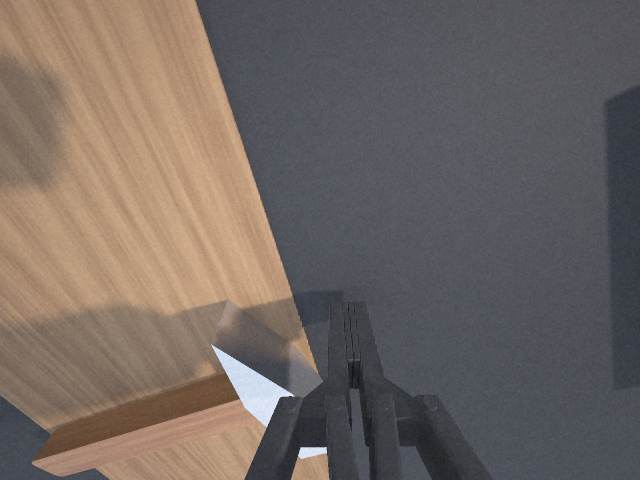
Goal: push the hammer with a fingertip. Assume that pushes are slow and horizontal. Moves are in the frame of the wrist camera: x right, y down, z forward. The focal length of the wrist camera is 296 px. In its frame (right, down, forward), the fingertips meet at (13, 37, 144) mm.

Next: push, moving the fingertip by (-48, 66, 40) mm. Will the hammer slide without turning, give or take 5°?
Yes.
